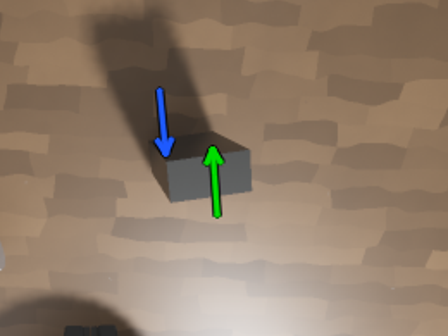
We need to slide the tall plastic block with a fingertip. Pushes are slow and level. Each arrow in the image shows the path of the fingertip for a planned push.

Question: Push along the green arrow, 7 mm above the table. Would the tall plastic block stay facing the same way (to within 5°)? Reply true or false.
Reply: false

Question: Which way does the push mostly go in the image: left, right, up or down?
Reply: up

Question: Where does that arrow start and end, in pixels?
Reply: From [217, 215] to [212, 148]
